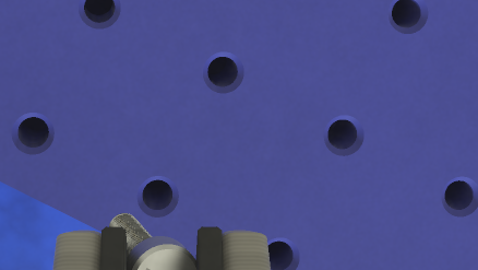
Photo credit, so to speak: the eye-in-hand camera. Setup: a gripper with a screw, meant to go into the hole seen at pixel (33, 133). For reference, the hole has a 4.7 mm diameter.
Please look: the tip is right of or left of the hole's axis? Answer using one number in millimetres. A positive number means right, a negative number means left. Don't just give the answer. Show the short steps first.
Tip at [123, 228], hole at [33, 133]
Gap along the axis ≈ 26.6 mm
Pushed straight in, it lands at [116, 171]
Its miss has a component of 83.7 px right
Scale that way ≈ 6.61 px/mm
Offset = 83.7 / 6.61 = 12.7 mm
So: 12.7

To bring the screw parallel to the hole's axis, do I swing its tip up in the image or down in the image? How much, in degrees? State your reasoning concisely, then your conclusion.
Tip at [123, 228]
10 mm back along its center line: [141, 251]
If it were straight, that would be at [126, 257]
The difference has a component of 5.6 px up in the image
At about 8.72 px/mm, that's 5.6 / 8.72 = 0.6 mm
Its rear end leans asin(0.6 / 10) = 3° that way, so its tip points down in the image
So: up, 3°

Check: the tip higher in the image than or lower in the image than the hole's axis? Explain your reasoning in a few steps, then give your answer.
Tip at [123, 228], hole at [33, 133]
Gap along the axis ≈ 26.6 mm
Pushed straight in, it lands at [116, 171]
Its miss has a component of 39.7 px down in the image
Scale that way ≈ 6.53 px/mm
Offset = 39.7 / 6.53 = 6.1 mm
So: lower

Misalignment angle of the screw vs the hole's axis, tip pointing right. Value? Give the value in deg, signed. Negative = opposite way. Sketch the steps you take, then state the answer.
Tip at [123, 228]
10 mm back along its center line: [141, 251]
If it were straight, that would be at [126, 257]
The difference has a component of 14.5 px right
At about 8.81 px/mm, that's 14.5 / 8.81 = 1.6 mm
Its rear end leans asin(1.6 / 10) = 9° that way, so its tip points left
So: -9

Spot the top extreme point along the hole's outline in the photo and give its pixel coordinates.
[32, 118]

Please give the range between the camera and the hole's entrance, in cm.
14.4 cm

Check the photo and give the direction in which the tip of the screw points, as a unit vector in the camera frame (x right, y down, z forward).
[-0.25, 0.03, 0.97]
